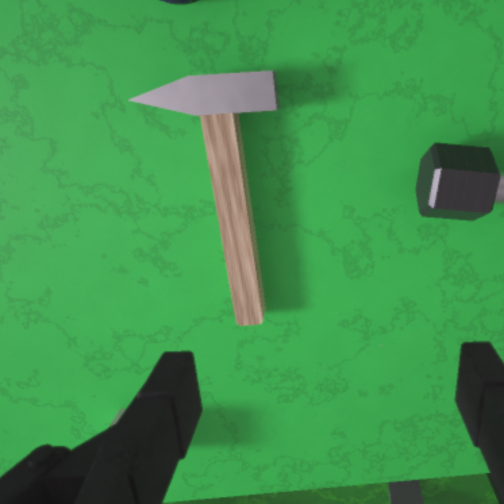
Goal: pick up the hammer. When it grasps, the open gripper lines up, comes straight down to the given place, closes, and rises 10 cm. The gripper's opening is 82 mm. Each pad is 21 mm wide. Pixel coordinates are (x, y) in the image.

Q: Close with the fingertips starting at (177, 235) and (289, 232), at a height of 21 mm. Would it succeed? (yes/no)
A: no
